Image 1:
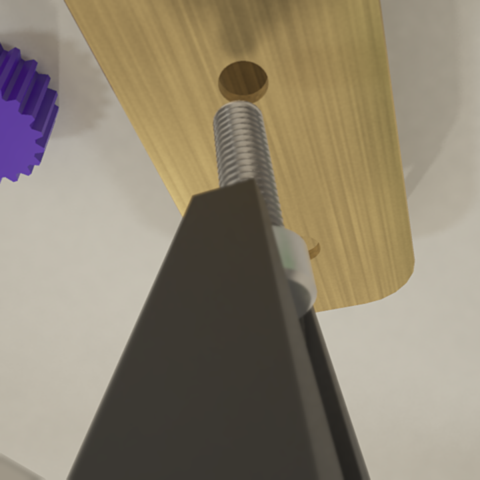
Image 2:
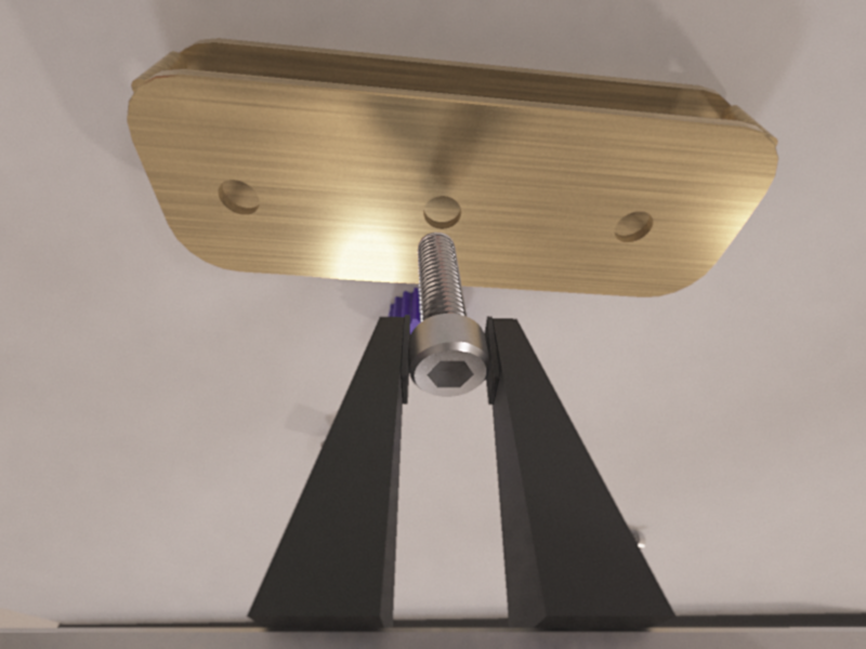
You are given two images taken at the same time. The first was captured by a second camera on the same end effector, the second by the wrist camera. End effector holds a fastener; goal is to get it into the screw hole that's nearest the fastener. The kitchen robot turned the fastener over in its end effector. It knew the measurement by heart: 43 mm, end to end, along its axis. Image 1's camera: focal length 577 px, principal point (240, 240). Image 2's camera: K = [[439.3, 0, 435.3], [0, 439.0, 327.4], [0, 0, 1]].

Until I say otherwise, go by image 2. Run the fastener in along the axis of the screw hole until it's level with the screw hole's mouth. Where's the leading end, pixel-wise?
(435, 214)

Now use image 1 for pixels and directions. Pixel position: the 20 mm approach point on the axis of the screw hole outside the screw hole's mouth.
(244, 142)

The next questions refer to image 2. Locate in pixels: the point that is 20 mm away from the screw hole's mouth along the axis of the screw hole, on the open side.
(443, 257)

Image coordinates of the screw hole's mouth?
(442, 213)

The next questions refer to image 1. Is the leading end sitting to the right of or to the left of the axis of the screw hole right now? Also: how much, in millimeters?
left, 1.2 mm

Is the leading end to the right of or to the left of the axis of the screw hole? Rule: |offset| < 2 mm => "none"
none

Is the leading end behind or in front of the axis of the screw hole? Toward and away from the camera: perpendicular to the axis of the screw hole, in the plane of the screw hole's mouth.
in front

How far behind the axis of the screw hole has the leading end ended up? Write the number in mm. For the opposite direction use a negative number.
-1.5

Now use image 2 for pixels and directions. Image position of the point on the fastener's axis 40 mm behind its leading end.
(449, 362)

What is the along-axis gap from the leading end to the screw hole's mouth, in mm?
15.1 mm

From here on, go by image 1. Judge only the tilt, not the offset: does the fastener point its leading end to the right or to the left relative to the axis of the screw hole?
left

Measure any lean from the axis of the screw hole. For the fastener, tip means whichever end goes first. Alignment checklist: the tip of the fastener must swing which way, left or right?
right

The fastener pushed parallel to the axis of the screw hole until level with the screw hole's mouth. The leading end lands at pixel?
(237, 77)

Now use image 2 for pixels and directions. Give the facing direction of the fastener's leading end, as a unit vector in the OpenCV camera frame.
[-0.06, -0.69, 0.72]

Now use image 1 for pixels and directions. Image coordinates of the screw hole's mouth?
(243, 83)

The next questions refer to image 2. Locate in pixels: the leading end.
(436, 247)

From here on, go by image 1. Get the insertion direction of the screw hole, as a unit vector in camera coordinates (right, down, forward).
[0.00, -0.74, 0.67]

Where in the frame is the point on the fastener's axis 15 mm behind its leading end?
(245, 173)

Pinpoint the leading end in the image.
(237, 120)

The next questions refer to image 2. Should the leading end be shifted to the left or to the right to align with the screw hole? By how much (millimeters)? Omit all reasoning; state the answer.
right, 1.8 mm
